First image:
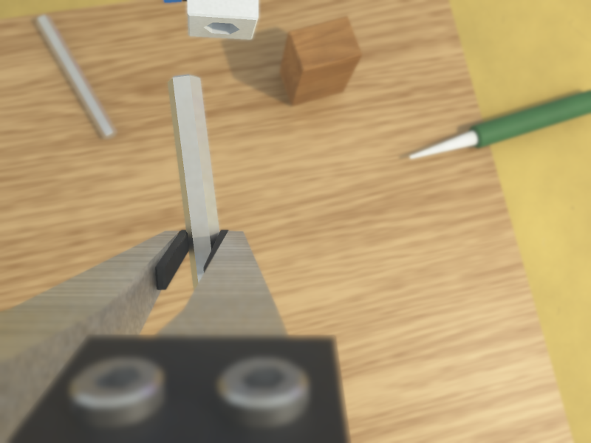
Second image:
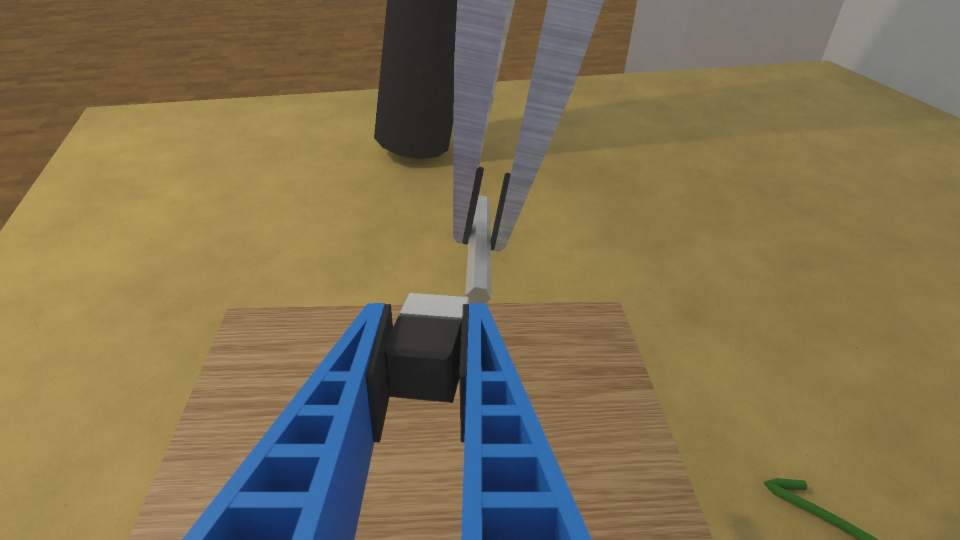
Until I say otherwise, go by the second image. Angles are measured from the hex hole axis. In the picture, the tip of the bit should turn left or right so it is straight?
left
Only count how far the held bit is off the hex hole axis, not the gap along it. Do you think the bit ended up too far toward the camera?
Yes
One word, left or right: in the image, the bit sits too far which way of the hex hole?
right
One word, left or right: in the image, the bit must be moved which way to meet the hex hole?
left
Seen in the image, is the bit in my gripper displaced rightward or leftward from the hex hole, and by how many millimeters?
Rightward, 7.8 mm
